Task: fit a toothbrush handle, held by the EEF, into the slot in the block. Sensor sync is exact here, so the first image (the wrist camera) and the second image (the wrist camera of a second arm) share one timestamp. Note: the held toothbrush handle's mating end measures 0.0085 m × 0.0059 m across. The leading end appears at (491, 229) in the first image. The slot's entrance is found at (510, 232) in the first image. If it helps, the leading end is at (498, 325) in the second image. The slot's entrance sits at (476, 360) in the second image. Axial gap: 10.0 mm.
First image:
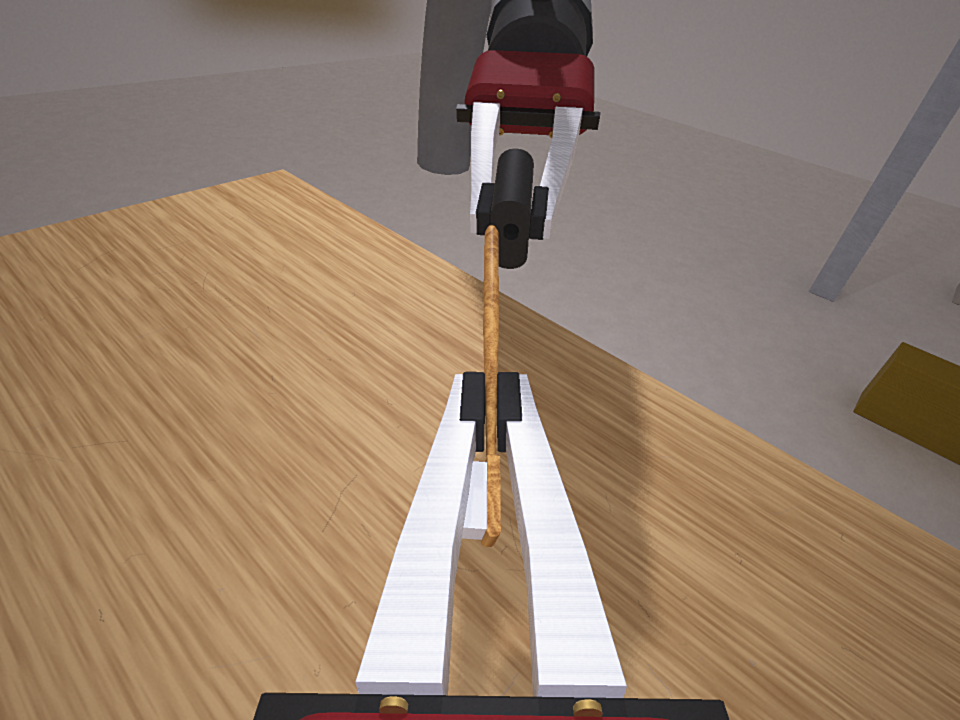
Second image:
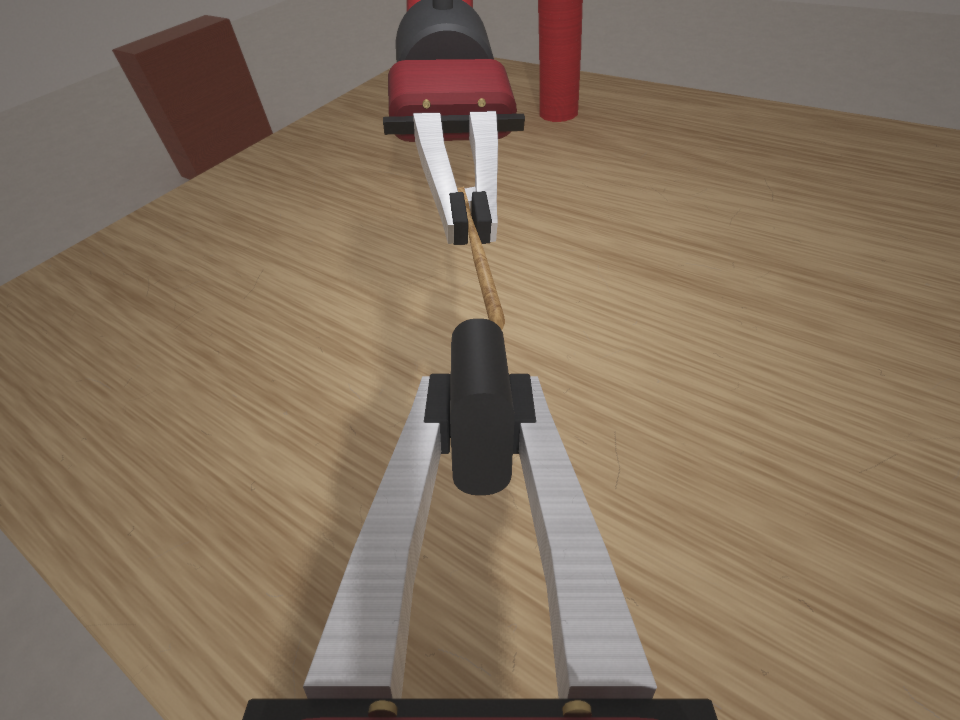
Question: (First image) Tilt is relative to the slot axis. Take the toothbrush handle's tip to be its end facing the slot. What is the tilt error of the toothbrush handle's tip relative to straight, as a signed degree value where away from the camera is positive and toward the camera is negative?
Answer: +2°

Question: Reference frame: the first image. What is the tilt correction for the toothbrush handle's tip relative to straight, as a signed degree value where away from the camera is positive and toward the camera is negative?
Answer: -2°

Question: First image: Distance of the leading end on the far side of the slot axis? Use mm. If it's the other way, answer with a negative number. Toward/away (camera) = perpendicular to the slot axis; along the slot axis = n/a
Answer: -8.4

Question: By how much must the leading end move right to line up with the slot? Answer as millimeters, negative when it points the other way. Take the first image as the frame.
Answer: 9.3

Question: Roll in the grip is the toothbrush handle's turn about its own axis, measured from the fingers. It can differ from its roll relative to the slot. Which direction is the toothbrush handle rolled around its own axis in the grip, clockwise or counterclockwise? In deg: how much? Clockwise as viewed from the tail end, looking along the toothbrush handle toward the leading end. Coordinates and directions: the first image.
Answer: clockwise, 10 degrees

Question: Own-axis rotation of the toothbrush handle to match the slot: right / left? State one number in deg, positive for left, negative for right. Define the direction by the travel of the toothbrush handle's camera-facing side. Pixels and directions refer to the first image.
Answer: 10

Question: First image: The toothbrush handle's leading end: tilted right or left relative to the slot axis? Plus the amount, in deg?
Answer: left, 5 degrees
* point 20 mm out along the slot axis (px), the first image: (508, 260)
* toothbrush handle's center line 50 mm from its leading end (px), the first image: (491, 308)
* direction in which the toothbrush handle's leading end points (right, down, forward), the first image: [0.01, -0.79, 0.62]
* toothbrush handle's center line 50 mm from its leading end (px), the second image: (481, 265)
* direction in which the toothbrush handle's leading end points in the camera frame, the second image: [0.12, 0.59, -0.80]
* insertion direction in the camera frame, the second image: [0.04, 0.57, -0.82]
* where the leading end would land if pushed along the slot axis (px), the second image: (500, 339)
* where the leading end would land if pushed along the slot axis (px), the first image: (493, 215)

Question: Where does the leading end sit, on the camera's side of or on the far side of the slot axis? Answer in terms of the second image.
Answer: camera's side

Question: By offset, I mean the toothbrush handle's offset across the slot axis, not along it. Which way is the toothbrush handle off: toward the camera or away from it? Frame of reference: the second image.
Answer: Toward the camera, 8.3 mm.
